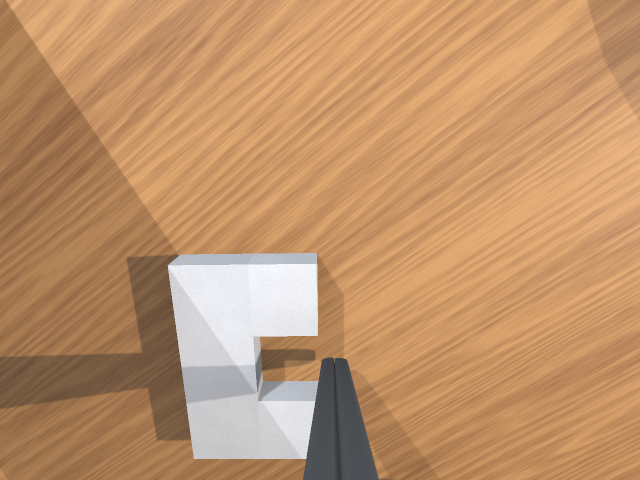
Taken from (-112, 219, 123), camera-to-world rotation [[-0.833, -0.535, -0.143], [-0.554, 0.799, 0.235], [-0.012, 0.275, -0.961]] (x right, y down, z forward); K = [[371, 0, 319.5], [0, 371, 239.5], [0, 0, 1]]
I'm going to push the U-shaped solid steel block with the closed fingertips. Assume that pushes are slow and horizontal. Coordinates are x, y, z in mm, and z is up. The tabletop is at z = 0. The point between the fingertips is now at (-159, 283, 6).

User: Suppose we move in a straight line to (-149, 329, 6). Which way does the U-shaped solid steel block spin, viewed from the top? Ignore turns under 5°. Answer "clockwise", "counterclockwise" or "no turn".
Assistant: clockwise

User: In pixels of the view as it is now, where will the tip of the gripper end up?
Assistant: (246, 435)

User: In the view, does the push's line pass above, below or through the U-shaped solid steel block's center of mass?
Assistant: Below it
